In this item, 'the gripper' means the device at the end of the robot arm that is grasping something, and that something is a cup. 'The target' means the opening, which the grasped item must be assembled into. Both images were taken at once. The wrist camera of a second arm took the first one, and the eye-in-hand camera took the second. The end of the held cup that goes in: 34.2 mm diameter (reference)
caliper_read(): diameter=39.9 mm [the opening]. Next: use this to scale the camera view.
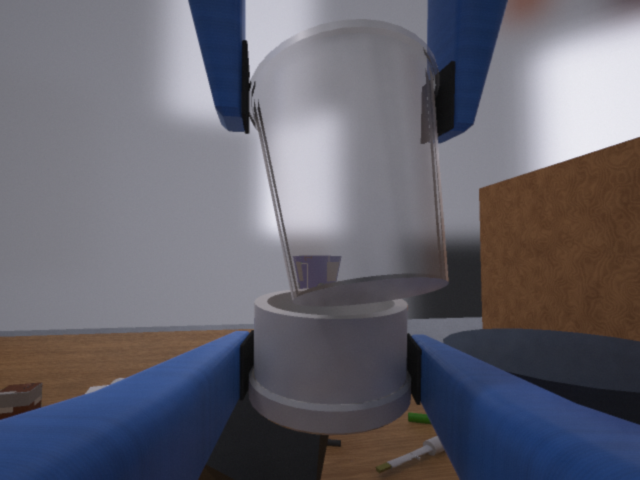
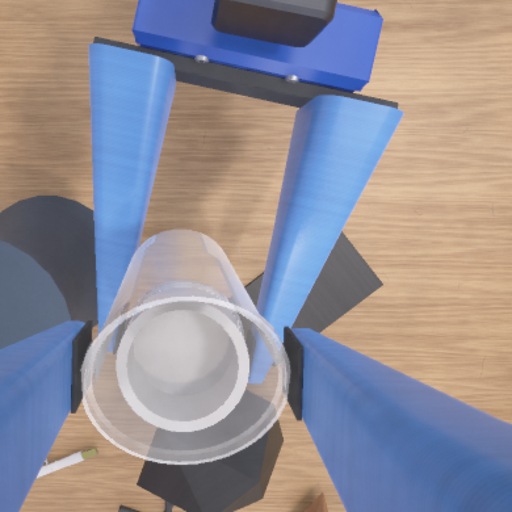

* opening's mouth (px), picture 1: (330, 300)
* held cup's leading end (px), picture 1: (368, 294)
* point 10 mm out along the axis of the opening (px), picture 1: (331, 268)
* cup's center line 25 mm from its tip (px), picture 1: (354, 192)
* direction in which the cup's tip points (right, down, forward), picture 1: [0.10, 0.95, -0.30]
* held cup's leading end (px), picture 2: (179, 275)
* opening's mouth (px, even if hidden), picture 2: (182, 365)
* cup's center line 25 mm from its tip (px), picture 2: (182, 319)
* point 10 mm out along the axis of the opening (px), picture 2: (182, 377)
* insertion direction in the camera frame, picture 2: [0.01, -0.01, 1.00]
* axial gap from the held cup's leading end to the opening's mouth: 7.9 mm
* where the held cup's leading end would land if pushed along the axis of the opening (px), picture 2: (179, 271)
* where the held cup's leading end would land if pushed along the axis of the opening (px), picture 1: (368, 329)
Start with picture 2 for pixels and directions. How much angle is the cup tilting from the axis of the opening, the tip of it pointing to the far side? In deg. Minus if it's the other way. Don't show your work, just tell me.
-20
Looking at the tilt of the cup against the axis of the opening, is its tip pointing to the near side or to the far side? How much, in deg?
20 degrees to the near side
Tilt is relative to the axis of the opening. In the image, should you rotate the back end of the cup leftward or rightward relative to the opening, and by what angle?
Leftward, 4°
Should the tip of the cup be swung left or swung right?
It should be swung right.
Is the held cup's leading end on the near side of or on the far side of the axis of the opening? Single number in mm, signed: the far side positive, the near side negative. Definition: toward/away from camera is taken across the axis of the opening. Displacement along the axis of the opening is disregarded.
-33.7
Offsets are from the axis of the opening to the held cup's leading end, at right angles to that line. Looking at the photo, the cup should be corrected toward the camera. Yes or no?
No
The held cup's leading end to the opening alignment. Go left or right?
right
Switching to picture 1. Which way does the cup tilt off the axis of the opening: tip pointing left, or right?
right
